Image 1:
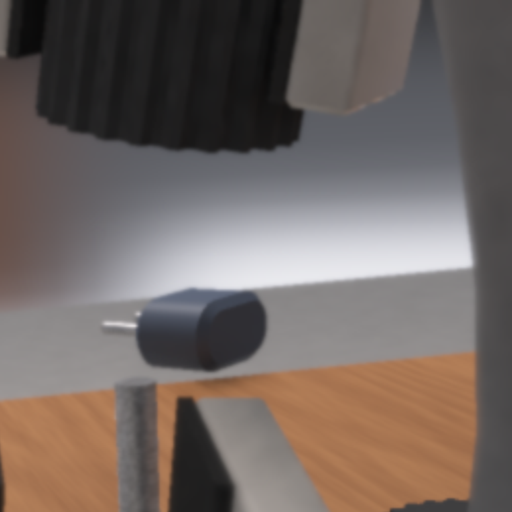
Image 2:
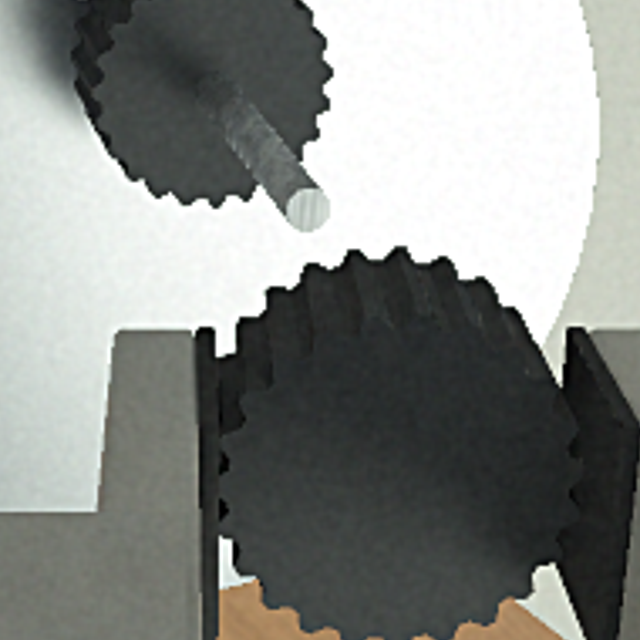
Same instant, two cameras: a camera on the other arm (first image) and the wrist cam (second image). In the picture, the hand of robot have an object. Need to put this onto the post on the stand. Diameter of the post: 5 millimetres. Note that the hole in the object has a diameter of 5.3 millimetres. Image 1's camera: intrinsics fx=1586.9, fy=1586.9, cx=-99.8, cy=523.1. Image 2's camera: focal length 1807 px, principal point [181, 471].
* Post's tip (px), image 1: [135, 381]
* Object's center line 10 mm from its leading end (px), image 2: [388, 451]
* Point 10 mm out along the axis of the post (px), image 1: [132, 299]
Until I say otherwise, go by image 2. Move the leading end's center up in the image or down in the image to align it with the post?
Up
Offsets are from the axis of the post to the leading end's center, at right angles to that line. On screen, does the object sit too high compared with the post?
No
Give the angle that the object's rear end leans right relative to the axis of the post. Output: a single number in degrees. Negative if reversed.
-12
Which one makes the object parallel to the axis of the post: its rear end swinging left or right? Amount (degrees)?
12° right
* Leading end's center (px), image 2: [377, 406]
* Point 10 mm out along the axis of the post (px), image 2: [335, 244]
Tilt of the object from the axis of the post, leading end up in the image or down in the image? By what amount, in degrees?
3° down
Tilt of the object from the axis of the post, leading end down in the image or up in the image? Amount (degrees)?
3° down
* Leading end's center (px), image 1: [166, 122]
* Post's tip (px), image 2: [308, 210]
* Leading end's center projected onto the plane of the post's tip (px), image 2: [294, 286]
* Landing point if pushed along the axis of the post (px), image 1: [172, 367]
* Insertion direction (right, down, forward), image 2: [-0.21, -0.47, 0.86]
